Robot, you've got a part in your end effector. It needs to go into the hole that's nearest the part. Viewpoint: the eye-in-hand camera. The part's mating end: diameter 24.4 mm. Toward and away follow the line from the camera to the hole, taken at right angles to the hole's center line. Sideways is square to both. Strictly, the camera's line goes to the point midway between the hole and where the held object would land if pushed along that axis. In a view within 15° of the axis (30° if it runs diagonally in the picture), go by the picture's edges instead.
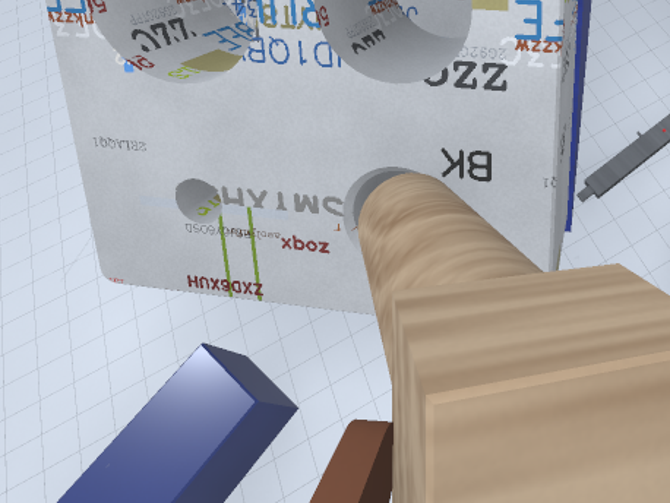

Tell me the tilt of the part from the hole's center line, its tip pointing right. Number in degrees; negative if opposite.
-13.9
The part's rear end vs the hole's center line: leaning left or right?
Right
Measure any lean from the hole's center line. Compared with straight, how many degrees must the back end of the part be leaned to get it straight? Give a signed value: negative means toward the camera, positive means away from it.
+29.2°
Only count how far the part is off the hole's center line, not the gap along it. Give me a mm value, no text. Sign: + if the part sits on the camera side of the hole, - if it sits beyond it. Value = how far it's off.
8.9
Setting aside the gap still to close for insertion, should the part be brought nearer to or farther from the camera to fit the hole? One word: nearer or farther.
farther
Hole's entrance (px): (400, 222)
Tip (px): (410, 223)
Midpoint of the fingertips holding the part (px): (549, 449)
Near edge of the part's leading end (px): (433, 177)
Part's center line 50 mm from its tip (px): (455, 298)
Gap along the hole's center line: 10.4 mm
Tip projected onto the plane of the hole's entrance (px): (424, 202)
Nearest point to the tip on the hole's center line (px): (385, 244)
